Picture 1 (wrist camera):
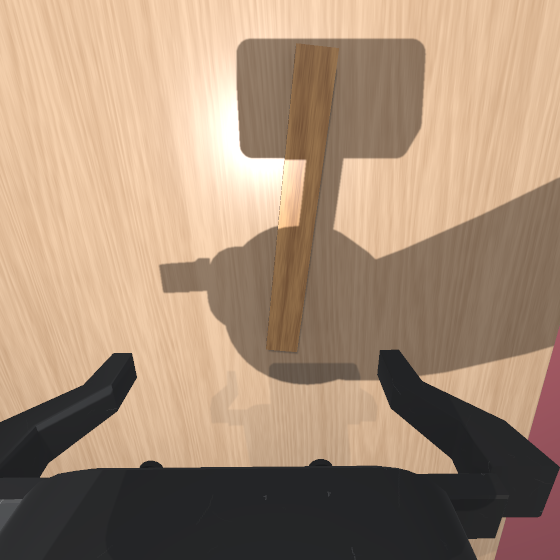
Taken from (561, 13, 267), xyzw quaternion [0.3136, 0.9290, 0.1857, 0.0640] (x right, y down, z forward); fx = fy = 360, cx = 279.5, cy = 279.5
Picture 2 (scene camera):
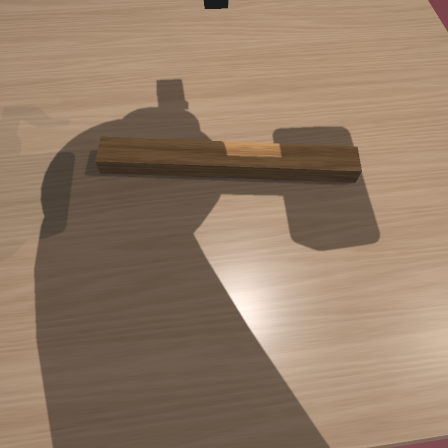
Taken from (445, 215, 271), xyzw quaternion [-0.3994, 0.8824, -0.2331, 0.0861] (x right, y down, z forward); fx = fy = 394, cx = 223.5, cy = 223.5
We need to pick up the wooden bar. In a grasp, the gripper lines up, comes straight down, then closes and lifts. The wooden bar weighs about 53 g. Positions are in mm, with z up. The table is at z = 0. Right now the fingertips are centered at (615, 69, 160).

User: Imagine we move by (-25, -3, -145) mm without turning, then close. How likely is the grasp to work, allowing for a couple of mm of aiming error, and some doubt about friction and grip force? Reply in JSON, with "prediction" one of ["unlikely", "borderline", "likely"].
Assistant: {"prediction": "unlikely"}
